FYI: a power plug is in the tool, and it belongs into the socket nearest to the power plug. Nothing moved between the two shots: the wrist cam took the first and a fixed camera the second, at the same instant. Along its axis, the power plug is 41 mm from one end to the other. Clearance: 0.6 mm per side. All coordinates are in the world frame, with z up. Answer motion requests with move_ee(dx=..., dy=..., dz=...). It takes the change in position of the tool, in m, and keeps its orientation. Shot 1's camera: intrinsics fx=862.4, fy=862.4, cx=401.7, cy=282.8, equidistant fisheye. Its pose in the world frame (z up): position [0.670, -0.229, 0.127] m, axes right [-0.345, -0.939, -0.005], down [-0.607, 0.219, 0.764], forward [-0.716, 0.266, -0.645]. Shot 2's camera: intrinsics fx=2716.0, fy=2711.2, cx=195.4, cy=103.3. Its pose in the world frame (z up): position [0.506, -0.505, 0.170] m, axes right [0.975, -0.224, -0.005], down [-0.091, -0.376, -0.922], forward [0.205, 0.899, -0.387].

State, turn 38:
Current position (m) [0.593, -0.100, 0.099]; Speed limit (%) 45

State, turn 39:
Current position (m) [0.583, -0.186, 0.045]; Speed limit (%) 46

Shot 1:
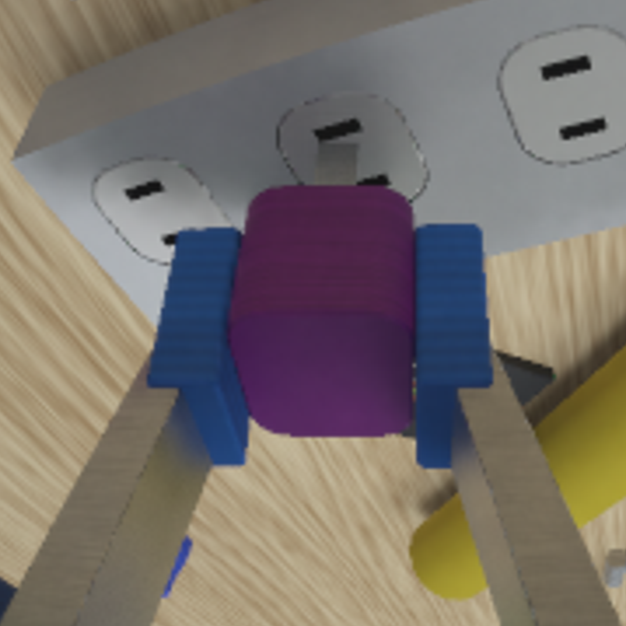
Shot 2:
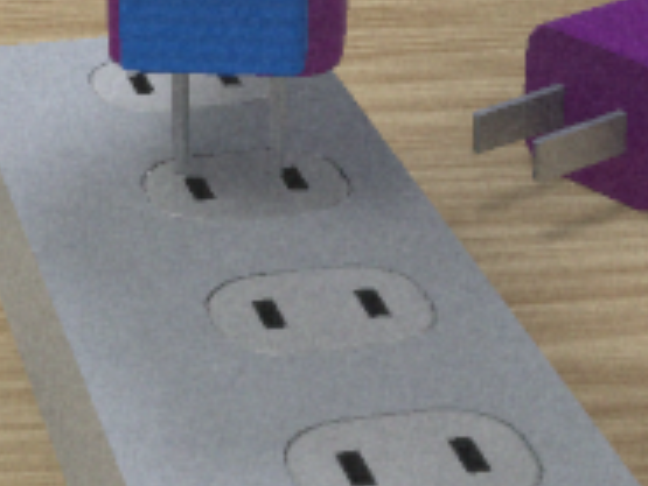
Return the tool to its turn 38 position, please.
move_ee(dx=0.010, dy=0.086, dz=0.054)
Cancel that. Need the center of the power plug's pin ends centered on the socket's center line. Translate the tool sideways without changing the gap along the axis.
move_ee(dx=0.002, dy=-0.003, dz=0.000)
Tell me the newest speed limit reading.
46%
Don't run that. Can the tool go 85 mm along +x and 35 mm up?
move_ee(dx=0.085, dy=0.000, dz=0.035)
